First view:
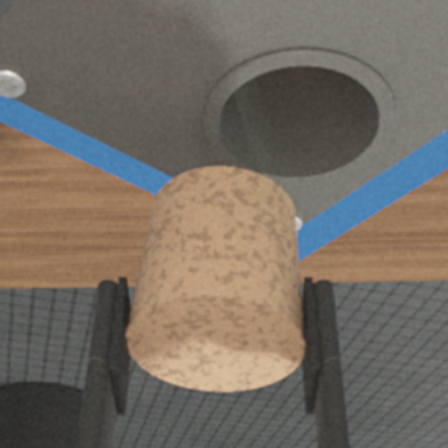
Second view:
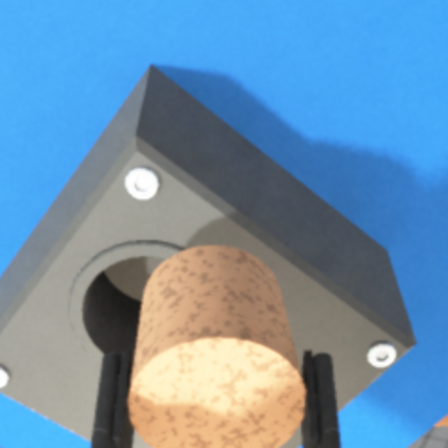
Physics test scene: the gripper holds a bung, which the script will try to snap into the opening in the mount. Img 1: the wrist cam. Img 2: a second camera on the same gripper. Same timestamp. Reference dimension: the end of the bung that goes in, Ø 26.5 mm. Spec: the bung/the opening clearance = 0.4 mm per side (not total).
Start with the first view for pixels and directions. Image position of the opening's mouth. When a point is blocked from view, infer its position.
(298, 126)
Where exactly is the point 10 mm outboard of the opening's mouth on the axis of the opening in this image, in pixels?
(300, 173)
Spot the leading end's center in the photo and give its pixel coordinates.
(223, 217)
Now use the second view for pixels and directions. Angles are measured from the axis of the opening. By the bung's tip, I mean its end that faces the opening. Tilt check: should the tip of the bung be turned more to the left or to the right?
right
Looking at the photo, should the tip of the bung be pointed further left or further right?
It should be pointed further right.
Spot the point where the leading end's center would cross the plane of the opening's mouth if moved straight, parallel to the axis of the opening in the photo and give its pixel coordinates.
(213, 271)
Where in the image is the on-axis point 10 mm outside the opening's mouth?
(147, 345)
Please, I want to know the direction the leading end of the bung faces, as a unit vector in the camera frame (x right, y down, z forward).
[-0.05, -0.70, 0.71]
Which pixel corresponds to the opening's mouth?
(150, 317)
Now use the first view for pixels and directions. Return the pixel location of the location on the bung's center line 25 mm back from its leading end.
(215, 338)
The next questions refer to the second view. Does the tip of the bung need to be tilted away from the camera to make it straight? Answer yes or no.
yes
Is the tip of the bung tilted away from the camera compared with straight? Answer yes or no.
no
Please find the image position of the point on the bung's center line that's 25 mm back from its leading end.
(217, 399)
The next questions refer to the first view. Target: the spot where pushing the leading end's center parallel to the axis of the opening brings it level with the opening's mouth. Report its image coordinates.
(224, 164)
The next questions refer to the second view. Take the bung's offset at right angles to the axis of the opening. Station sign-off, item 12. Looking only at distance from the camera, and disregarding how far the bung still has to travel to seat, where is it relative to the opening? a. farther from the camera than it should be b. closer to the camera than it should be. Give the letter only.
b
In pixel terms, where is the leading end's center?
(212, 304)
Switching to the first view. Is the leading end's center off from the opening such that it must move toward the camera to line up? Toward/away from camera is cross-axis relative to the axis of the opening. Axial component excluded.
Yes
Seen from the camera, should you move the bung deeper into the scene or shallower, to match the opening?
Shallower
